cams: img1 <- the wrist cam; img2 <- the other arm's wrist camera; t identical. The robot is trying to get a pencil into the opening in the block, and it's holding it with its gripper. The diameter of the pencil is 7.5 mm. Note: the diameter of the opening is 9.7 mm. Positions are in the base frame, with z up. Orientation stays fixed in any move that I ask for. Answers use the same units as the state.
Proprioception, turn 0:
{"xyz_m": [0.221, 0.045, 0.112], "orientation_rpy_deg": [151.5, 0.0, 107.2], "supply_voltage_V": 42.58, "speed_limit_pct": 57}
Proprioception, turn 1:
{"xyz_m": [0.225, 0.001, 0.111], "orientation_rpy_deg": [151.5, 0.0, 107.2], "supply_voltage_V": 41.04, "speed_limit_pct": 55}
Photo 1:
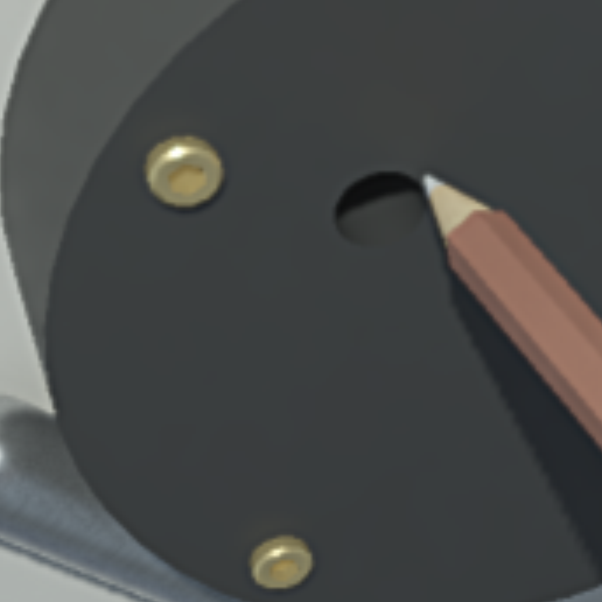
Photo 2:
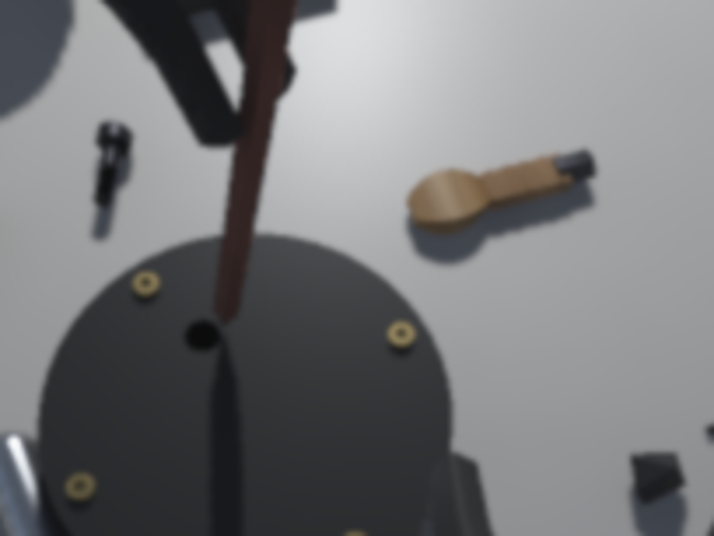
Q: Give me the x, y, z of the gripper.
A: [0.225, 0.001, 0.111]

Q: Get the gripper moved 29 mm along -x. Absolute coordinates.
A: [0.196, 0.001, 0.111]

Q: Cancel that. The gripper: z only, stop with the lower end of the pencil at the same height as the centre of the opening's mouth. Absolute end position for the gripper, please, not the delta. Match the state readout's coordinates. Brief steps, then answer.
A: Now at [0.225, 0.001, 0.111]
Move by [0.000, 0.000, -0.001]
x: 0.225 + 0.000 = 0.225
y: 0.001 + 0.000 = 0.001
z: 0.111 - 0.001 = 0.110
=> [0.225, 0.001, 0.110]

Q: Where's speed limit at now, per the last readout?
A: 55%
